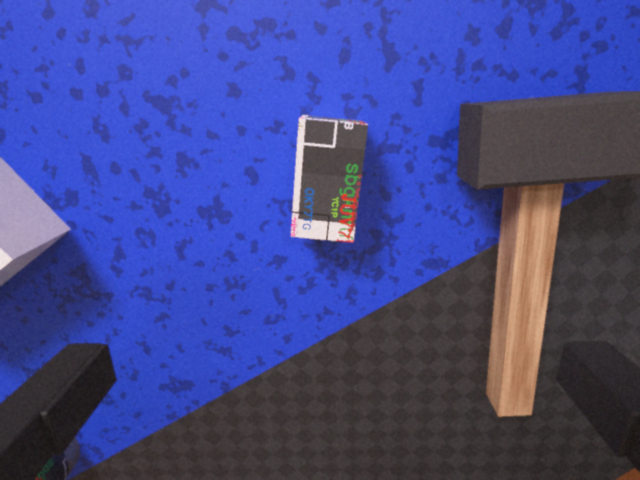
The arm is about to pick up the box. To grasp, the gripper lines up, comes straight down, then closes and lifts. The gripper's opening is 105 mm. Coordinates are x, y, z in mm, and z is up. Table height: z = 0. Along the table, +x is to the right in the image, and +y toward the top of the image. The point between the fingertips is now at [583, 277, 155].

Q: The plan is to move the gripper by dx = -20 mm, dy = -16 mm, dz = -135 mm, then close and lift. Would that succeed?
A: No.

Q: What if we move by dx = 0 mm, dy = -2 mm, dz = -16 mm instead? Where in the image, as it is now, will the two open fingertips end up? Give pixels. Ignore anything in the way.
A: [144, 332] and [524, 330]

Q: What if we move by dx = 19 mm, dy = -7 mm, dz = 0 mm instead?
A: [194, 386] and [633, 386]

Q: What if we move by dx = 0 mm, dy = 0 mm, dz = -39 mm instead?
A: [174, 286] and [493, 283]

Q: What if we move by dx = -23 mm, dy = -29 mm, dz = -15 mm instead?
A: [81, 405] and [429, 405]

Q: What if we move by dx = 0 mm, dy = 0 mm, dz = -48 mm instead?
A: [183, 274] and [482, 271]
